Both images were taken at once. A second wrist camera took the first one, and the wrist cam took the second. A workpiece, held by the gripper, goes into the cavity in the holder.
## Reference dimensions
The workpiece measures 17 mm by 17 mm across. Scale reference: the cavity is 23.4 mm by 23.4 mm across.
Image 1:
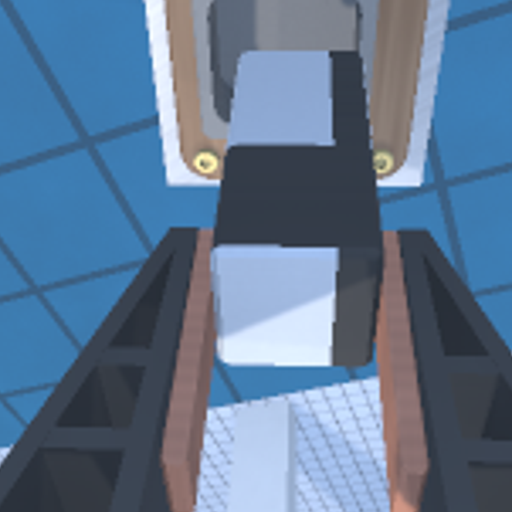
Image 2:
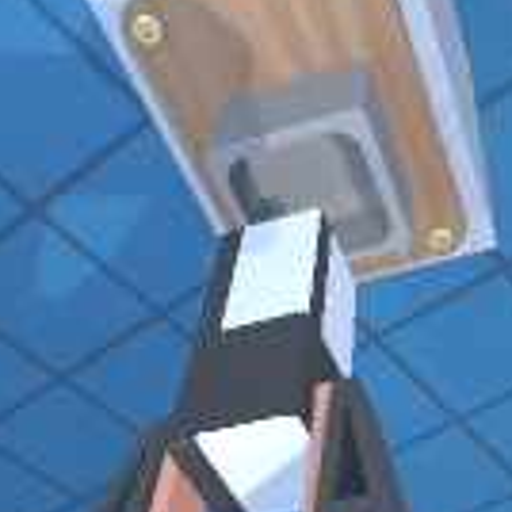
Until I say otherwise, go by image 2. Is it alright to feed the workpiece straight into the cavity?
Yes. It's lined up and straight, so slide it straight in.
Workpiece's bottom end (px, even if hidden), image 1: (299, 105)
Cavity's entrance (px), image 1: (284, 62)
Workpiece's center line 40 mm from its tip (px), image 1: (296, 294)
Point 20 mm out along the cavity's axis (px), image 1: (280, 128)
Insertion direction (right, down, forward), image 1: [0.07, -0.70, 0.71]
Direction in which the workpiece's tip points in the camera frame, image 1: [0.07, -0.70, 0.71]
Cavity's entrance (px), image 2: (311, 204)
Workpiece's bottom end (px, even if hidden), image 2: (290, 261)
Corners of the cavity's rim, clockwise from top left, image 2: (218, 164), (353, 125), (398, 240), (274, 272)
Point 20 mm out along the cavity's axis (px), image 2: (301, 276)
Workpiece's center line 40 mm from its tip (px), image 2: (259, 457)
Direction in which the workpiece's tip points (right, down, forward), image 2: [0.01, -0.66, 0.75]
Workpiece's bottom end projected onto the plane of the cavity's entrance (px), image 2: (298, 210)
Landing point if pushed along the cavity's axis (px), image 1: (300, 59)
